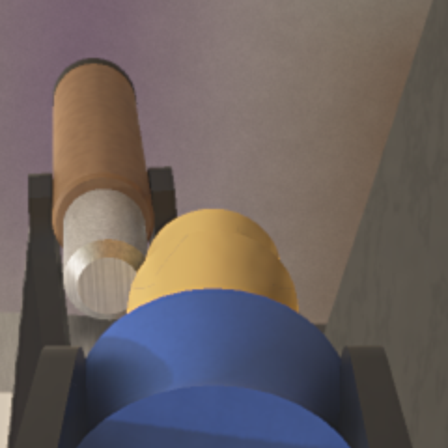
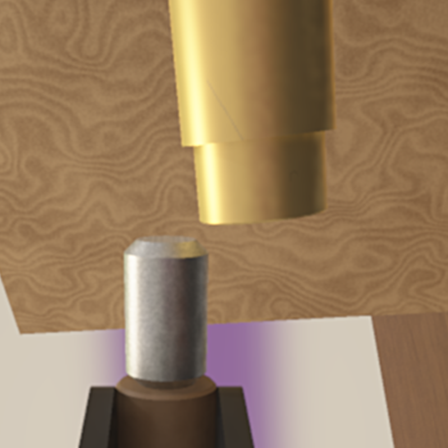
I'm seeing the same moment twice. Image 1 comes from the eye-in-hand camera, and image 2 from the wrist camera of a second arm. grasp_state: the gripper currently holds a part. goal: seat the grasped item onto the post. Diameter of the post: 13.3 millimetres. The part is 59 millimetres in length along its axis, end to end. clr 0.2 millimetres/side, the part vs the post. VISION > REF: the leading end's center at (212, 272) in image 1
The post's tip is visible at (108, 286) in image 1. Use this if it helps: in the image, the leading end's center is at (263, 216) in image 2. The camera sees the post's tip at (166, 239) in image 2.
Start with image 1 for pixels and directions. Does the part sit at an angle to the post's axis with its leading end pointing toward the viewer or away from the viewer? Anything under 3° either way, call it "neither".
neither
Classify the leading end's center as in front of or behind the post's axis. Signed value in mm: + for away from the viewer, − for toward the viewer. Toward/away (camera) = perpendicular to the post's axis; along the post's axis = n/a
-1
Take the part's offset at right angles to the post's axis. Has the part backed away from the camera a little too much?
No
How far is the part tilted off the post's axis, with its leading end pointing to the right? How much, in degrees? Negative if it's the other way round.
6
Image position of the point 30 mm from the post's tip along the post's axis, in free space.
(116, 392)
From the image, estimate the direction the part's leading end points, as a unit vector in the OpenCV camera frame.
[0.00, -0.58, 0.82]
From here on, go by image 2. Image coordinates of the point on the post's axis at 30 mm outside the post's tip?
(166, 24)
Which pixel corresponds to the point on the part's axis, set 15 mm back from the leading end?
(256, 114)
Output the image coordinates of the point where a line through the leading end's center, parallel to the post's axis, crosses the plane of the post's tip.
(262, 237)
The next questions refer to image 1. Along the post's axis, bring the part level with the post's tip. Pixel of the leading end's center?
(210, 262)
